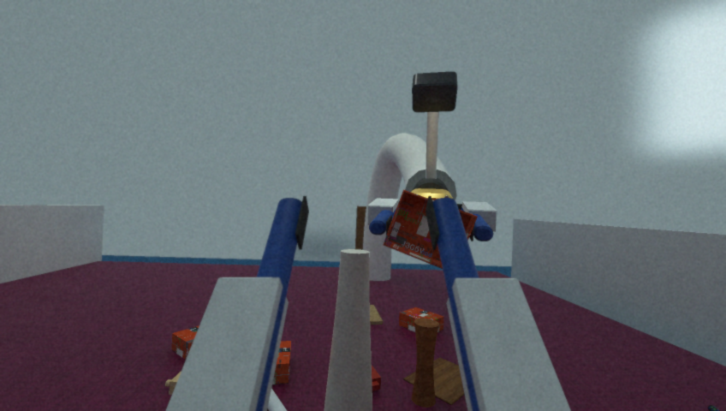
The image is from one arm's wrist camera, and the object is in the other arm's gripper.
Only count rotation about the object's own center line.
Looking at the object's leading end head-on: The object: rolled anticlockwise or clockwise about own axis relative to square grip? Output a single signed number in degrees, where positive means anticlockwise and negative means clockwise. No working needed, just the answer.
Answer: -18
